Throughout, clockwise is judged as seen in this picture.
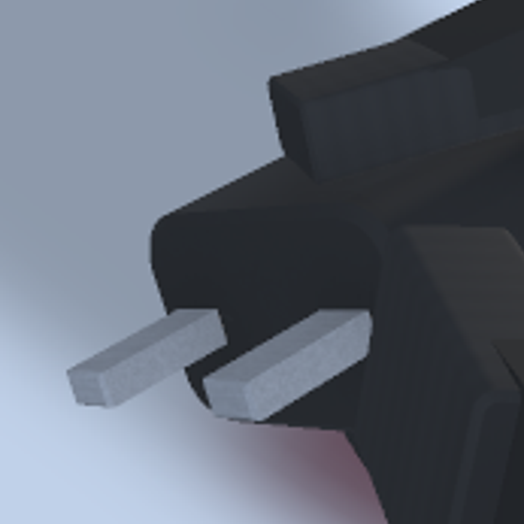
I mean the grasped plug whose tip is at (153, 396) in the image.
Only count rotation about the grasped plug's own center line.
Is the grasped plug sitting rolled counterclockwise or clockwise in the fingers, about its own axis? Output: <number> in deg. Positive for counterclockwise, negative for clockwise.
5

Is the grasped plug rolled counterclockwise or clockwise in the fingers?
Counterclockwise

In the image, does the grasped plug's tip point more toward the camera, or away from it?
Toward
